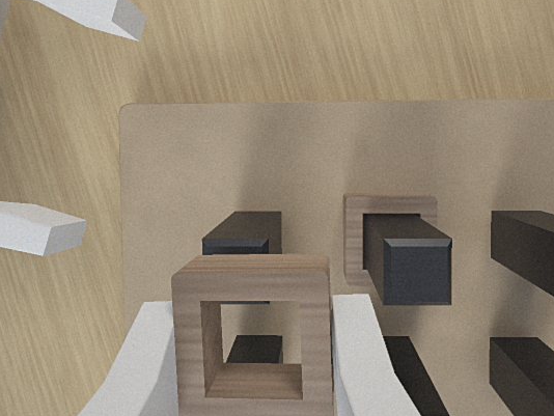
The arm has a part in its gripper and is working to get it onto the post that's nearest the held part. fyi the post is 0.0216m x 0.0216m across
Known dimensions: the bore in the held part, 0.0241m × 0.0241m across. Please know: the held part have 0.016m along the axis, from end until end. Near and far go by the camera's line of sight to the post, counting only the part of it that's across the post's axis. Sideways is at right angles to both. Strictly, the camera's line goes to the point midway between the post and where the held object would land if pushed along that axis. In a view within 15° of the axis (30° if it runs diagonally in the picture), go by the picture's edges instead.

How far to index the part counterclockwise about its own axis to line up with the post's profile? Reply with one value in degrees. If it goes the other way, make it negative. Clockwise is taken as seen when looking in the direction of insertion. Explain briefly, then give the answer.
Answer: Across its leading end, its midline runs from (197, 321) to (331, 321)
Matched to the post, that would run from (197, 319) to (331, 323)
So it's rolled about 2° counterclockwise
Answer: -2

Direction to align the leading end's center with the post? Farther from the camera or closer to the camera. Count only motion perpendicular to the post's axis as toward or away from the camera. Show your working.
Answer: Leading end at (263, 321), post at (234, 273)
Gap along the axis ≈ 15.3 mm
Pushed straight on, it lands at (269, 300)
Its miss has a component of 11.2 px farther from the camera
Scale that way ≈ 3.09 px/mm
Offset = 11.2 / 3.09 = 3.6 mm
Answer: Closer

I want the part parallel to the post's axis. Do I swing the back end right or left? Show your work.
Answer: Leading end at (263, 321)
10 mm back along its center line: (256, 338)
If it were straight, that would be at (258, 338)
The difference has a component of 2.2 px left
At about 3.92 px/mm, that's 2.2 / 3.92 = 0.6 mm
Its back end leans asin(0.6 / 10) = 3° that way, so its leading end points right
Answer: Right

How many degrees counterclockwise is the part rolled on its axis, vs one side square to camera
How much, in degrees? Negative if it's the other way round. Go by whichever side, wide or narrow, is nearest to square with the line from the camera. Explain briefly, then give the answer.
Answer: Across its leading end, its midline runs from (197, 321) to (331, 321)
Square to the camera, that would run from (201, 293) to (326, 349)
So it's rolled about 25° counterclockwise
Answer: +25

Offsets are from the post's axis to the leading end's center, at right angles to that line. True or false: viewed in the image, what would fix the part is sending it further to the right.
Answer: False
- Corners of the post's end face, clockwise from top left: (206, 246), (261, 246), (262, 300), (207, 300)
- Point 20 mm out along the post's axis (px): (220, 296)
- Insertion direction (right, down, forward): [0.03, -0.04, 1.00]
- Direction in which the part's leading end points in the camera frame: [0.10, -0.05, 0.99]
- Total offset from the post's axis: 14.0 mm
